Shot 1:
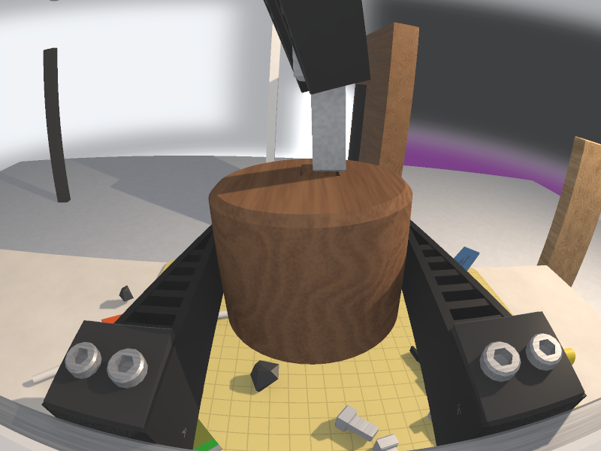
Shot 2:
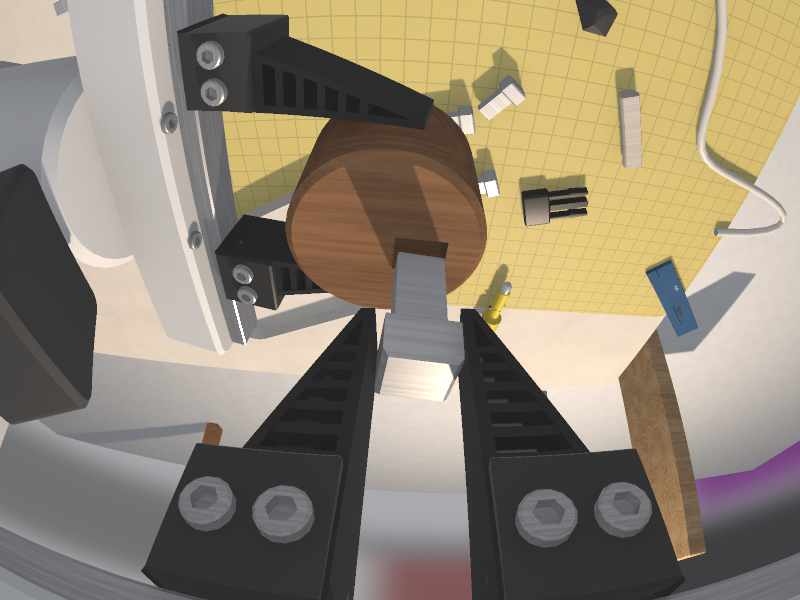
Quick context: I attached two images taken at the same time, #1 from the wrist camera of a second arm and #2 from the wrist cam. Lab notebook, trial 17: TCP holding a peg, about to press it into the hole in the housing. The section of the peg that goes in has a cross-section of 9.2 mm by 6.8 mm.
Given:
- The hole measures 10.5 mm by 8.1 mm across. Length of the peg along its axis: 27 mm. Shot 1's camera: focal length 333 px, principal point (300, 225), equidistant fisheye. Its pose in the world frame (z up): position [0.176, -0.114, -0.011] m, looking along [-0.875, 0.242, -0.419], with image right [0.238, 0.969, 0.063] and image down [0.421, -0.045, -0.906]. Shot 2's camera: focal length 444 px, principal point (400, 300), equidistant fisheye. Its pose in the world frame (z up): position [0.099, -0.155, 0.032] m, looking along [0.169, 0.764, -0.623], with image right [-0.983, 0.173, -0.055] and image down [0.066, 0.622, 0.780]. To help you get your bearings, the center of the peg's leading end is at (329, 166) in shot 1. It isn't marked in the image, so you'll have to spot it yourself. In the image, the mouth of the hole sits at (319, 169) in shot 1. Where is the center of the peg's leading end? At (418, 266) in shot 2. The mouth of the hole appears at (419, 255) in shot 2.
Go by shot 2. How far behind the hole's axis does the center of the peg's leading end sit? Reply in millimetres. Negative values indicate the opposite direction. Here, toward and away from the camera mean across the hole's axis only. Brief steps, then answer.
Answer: Shot 2: leading end at (418, 266), hole at (419, 255)
Shot 1: leading end at (329, 166), hole at (319, 169)
Let g be the gap along the axis, d the offset away from shot 2's camera, and s the offset to the right in shot 2
s ≈ -0.2 mm
In shot 2 it looks 2.2 mm out along the axis: 0.65 g + 0.76 d = 2.2
In shot 1 it looks 0.7 mm out along the axis: 0.97 g + 0.04 d + 0.25 s = 0.7
Solving: g = 0.7 mm, d = 2.3 mm
Answer: 2.3
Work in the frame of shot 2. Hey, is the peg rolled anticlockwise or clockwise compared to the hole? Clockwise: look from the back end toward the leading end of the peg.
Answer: clockwise
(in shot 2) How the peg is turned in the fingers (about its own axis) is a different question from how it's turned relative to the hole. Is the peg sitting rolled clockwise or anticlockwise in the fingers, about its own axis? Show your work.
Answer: Across its leading end, its midline runs from (395, 263) to (440, 269)
Square in the fingers, that would run from (395, 266) to (441, 266)
So it's rolled about 11° clockwise
Answer: clockwise
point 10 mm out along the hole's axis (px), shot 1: (318, 124)
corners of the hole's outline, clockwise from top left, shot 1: (301, 164), (335, 163), (339, 175), (300, 176)
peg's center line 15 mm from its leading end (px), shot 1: (328, 97)
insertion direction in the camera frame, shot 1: [0.03, 0.91, 0.41]
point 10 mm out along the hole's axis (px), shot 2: (419, 291)
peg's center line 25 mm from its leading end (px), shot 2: (417, 368)
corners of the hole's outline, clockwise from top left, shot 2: (395, 237), (448, 242), (442, 273), (391, 268)
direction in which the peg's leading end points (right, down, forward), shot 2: [0.03, -0.72, 0.69]
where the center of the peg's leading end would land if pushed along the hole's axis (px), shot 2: (418, 264)
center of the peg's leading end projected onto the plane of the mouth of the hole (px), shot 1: (329, 169)
